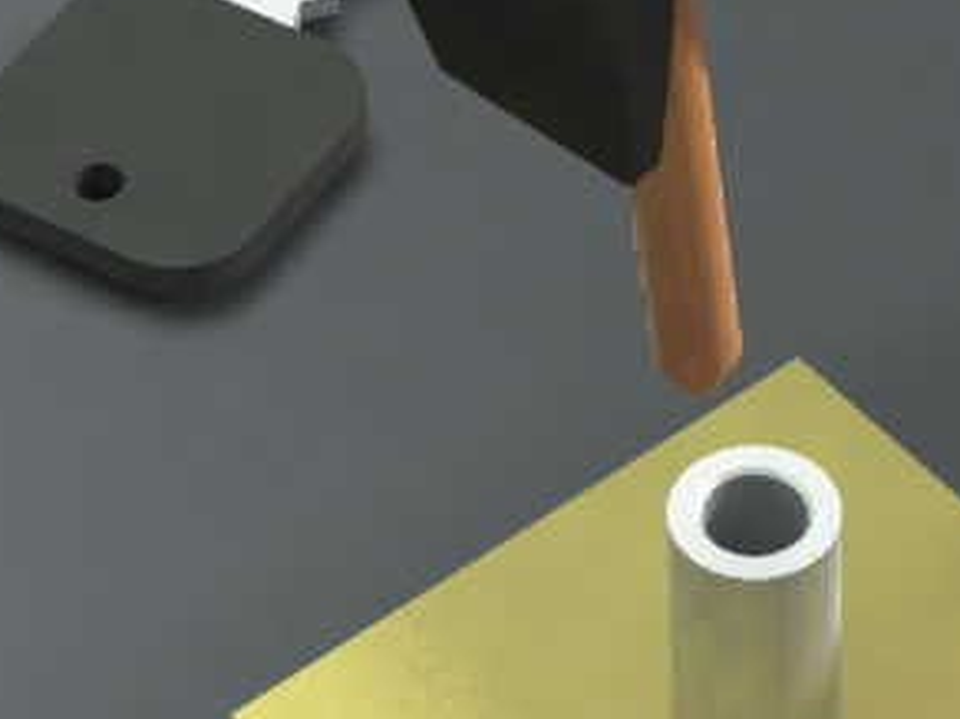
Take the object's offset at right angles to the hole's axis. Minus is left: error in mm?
-3.2 mm
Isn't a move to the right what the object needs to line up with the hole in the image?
Yes
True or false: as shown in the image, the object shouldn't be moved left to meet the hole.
True
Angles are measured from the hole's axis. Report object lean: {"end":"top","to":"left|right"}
{"end":"top","to":"left"}
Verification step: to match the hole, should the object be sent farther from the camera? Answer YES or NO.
NO
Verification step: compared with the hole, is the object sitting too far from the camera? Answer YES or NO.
YES
